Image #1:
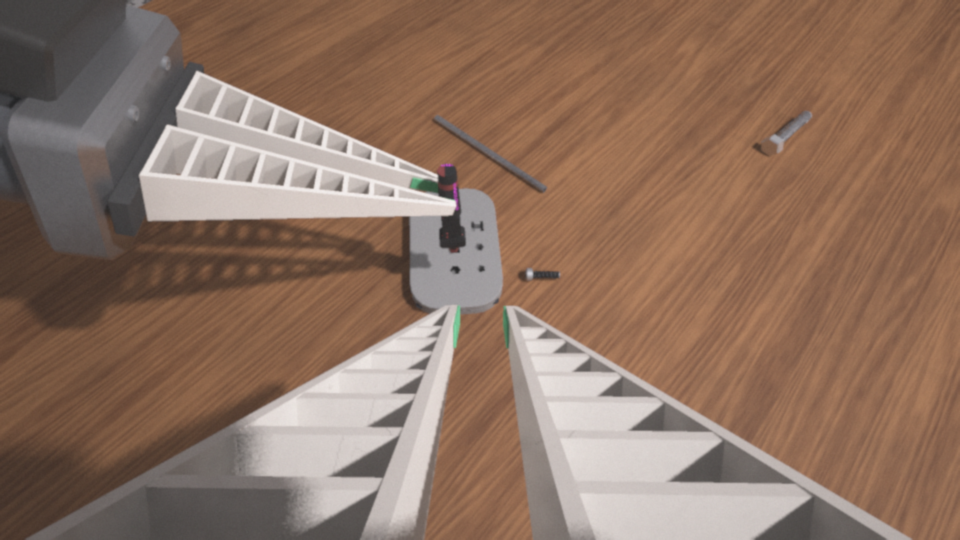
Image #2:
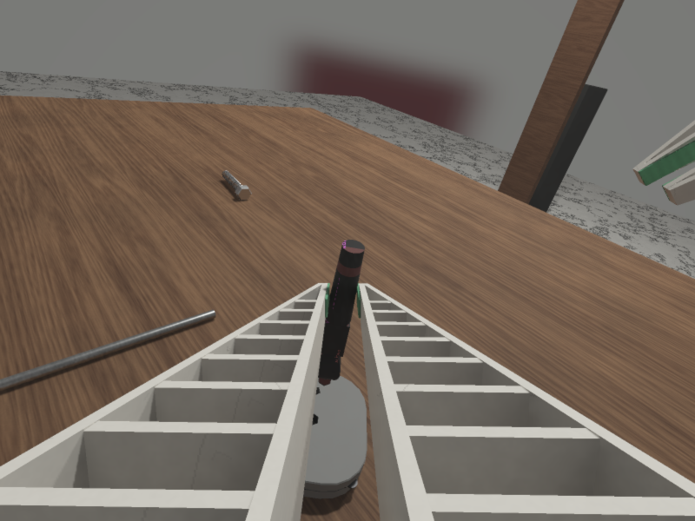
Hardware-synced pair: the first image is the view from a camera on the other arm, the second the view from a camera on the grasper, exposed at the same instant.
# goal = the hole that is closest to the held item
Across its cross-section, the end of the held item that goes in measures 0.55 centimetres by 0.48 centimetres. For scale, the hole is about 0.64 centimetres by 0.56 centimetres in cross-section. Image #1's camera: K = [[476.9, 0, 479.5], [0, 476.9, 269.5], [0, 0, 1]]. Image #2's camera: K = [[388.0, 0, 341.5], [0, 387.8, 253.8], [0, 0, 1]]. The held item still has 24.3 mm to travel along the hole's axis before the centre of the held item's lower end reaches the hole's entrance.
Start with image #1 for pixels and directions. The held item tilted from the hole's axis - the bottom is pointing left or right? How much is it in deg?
1 degree right
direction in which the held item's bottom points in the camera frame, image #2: [-0.17, 0.84, 0.51]

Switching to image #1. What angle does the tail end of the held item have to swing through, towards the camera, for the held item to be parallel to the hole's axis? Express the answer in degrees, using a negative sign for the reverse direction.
1

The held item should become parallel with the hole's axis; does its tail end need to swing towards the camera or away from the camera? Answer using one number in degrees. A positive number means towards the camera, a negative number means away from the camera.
1

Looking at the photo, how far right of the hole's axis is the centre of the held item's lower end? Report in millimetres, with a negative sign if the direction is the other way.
-0.3

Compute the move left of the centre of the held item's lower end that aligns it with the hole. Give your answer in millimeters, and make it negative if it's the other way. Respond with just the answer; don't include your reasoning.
-0.3
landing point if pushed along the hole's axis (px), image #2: [314, 420]
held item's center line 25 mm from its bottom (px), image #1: [451, 222]

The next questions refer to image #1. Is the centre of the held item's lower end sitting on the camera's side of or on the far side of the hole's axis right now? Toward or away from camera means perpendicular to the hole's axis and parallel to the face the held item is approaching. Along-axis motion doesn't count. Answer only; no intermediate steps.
camera's side
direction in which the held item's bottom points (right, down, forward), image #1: [0.00, 0.51, 0.86]
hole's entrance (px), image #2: [311, 419]
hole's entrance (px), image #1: [455, 270]
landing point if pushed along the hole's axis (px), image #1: [454, 272]
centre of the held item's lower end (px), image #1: [453, 250]
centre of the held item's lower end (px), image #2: [324, 381]
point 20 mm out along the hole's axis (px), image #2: [319, 387]
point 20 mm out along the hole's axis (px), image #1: [454, 252]
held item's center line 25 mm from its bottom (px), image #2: [334, 335]

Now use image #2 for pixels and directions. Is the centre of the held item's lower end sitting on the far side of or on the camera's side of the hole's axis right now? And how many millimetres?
0.2 mm to the camera's side
